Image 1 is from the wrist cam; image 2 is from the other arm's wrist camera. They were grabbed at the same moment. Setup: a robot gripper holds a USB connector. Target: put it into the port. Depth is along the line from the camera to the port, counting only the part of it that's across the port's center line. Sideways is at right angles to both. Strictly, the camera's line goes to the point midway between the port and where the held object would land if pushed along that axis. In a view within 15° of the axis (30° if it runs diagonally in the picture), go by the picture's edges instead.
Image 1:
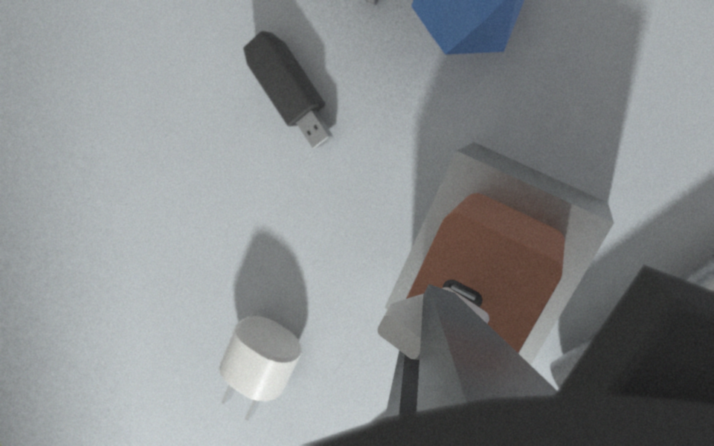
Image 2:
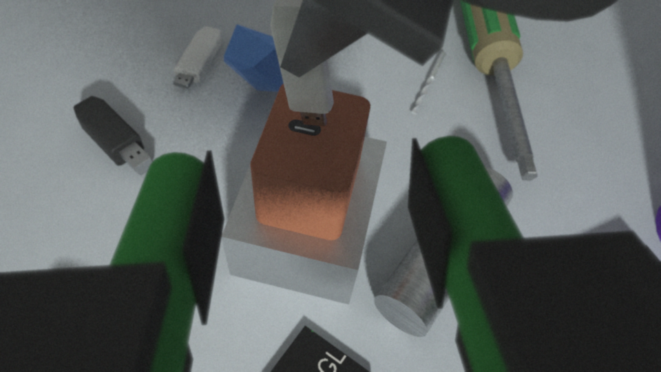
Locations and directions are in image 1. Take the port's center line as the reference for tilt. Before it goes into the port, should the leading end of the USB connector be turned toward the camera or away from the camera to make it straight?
toward

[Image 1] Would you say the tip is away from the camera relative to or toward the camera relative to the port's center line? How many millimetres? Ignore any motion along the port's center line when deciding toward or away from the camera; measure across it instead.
Away, 0.4 mm

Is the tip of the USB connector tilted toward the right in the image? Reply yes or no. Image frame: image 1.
yes

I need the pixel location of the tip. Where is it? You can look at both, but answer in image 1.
(471, 306)

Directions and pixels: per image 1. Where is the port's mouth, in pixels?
(462, 294)

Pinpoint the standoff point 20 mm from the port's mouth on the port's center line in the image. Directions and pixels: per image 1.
(446, 322)

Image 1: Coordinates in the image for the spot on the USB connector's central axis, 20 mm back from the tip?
(442, 318)

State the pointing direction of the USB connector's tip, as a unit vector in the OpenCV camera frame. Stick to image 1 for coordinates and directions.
[0.49, -0.01, 0.87]

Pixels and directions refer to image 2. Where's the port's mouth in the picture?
(304, 127)

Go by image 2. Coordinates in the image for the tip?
(314, 123)

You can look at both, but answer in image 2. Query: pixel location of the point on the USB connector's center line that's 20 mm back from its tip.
(305, 71)

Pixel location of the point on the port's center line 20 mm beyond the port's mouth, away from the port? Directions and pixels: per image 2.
(306, 84)

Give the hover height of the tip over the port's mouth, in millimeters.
3.8 mm

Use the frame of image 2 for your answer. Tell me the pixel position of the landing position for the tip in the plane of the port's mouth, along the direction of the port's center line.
(314, 130)

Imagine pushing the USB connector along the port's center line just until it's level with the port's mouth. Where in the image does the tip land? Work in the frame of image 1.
(473, 301)

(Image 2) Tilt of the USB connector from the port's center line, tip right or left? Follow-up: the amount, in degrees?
Right, 11°

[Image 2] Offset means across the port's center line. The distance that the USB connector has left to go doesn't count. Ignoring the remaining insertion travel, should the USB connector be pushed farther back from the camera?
Yes.

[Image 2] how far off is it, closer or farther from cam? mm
closer, 1.1 mm
